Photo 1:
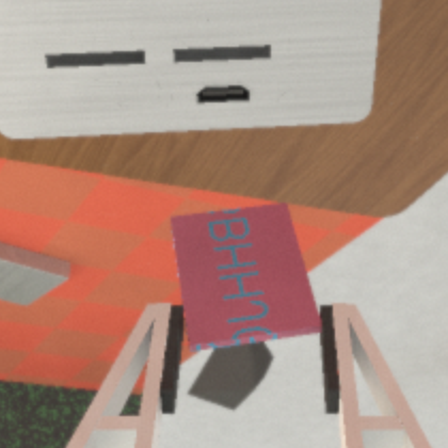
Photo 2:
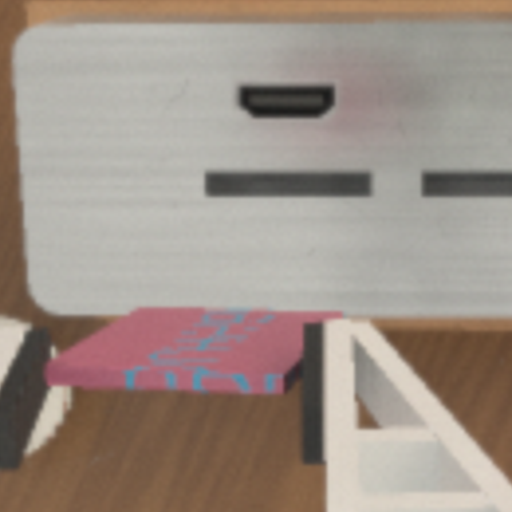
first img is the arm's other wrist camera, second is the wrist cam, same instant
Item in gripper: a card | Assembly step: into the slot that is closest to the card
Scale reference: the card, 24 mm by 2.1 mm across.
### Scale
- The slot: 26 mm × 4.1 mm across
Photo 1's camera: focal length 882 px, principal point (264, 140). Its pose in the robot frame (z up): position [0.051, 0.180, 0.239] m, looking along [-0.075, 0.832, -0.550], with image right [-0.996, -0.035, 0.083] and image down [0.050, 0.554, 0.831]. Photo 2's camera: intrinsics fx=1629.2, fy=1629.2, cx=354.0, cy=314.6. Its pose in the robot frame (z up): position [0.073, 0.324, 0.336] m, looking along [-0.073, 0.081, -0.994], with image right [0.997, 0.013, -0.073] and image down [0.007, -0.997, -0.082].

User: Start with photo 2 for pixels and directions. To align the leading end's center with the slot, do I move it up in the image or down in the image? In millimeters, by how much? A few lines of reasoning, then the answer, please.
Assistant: Leading end at (241, 317), slot at (288, 184)
Gap along the axis ≈ 67.9 mm
Pushed straight in, it lands at (302, 198)
Its miss has a component of 13.7 px down in the image
Scale that way ≈ 6.35 px/mm
Offset = 13.7 / 6.35 = 2.2 mm
So: 2.2 mm up
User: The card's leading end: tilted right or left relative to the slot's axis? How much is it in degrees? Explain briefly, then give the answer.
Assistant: Leading end at (241, 317)
30 mm back along its center line: (168, 375)
If it were straight, that would be at (198, 402)
The difference has a component of 29.8 px left
At about 10.19 px/mm, that's 29.8 / 10.19 = 2.9 mm
Its back end leans asin(2.9 / 30) = 6° that way, so its leading end points right
So: 6° right
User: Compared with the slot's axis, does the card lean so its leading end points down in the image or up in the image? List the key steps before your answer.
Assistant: Leading end at (241, 317)
30 mm back along its center line: (168, 375)
If it were straight, that would be at (198, 402)
The difference has a component of 25.4 px up in the image
At about 9.78 px/mm, that's 25.4 / 9.78 = 2.6 mm
Its back end leans asin(2.6 / 30) = 5° that way, so its leading end points down in the image
So: down
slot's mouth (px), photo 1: (222, 53)
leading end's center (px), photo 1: (228, 212)
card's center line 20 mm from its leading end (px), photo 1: (245, 287)
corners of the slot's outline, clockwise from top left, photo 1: (173, 49), (270, 45), (270, 58), (174, 62)
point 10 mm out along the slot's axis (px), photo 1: (224, 73)
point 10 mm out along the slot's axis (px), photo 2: (281, 197)
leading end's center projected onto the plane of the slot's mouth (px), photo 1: (214, 47)
